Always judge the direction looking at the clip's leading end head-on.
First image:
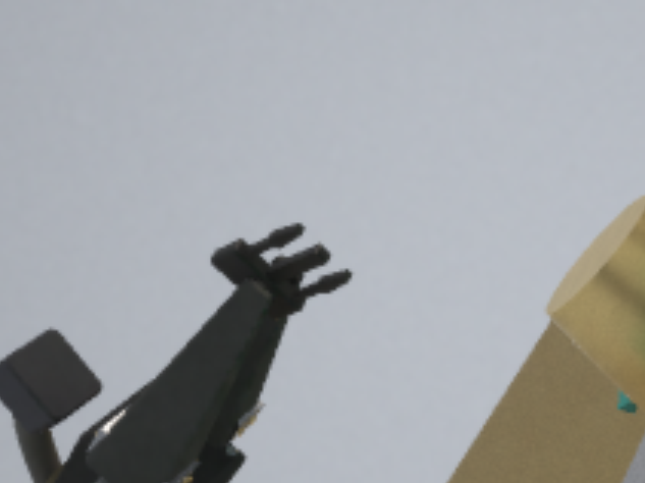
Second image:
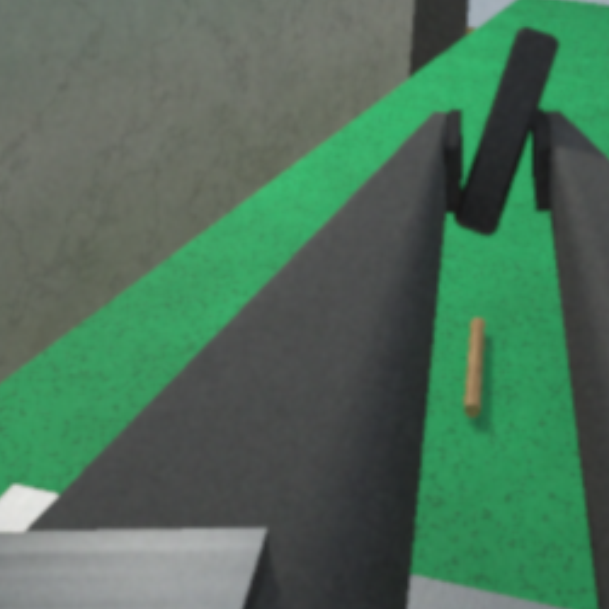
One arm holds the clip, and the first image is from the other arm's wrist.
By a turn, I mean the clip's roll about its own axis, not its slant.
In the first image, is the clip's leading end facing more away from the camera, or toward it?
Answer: Toward
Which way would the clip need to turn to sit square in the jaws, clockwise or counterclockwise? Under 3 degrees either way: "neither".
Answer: Clockwise
